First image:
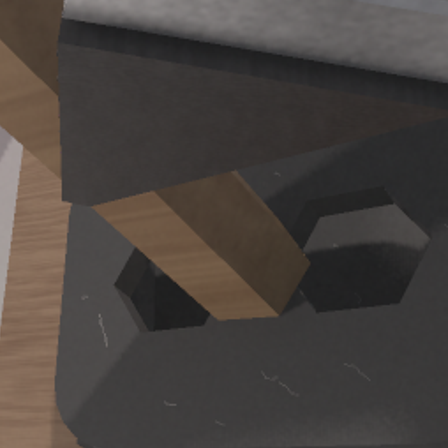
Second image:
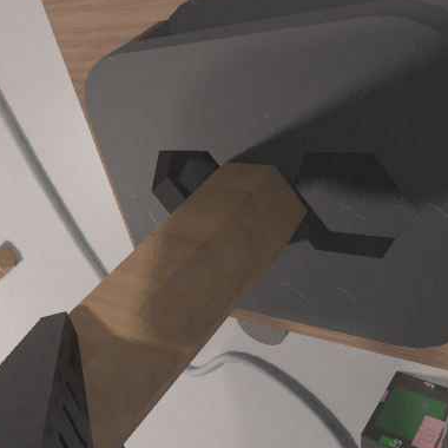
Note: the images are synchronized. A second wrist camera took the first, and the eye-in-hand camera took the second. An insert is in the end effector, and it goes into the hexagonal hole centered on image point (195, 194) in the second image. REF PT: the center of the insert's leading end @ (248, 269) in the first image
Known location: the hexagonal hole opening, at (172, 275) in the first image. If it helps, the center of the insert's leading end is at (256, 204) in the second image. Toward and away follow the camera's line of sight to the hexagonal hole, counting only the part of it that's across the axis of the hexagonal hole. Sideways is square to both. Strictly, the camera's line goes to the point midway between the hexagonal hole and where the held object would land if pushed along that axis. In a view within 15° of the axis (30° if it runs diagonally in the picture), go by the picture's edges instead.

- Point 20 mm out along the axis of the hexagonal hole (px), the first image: (122, 231)
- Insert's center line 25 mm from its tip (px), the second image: (192, 274)
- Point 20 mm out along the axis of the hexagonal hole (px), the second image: (144, 244)
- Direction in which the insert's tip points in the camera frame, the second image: [0.64, -0.61, 0.47]
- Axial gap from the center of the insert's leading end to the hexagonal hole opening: 0 mm
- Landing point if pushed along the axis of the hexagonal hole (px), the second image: (256, 204)
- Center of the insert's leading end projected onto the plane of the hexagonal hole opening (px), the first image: (249, 269)
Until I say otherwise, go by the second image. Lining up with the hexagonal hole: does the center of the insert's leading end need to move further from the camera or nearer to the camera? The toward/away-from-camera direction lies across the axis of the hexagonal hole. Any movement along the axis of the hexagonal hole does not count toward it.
Further
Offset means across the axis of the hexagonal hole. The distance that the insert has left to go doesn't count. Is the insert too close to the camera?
Yes.
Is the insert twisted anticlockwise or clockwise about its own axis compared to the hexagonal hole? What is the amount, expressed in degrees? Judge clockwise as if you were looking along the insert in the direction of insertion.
3° clockwise
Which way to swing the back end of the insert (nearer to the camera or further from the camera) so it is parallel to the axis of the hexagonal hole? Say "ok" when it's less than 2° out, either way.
ok
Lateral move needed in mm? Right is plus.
-11 mm
